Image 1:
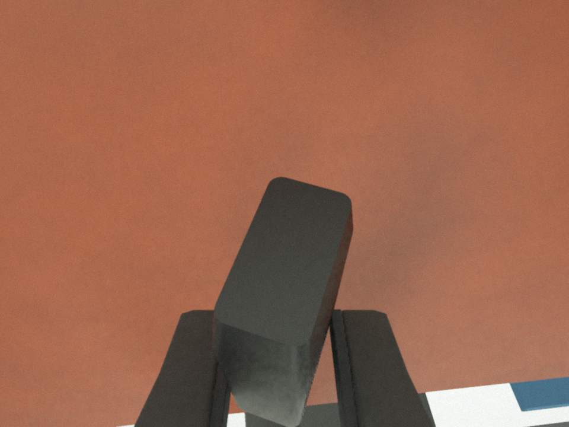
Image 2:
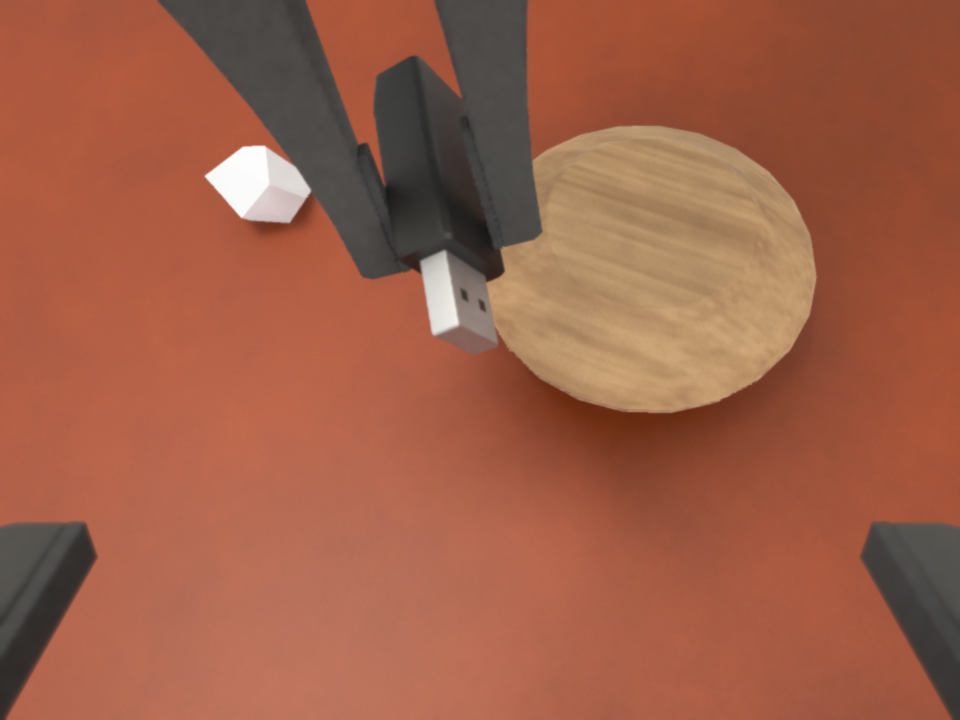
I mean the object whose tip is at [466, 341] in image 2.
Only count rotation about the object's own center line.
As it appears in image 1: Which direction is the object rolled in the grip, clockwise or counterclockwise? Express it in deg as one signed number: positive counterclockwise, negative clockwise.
-19
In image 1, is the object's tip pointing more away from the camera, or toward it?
Away
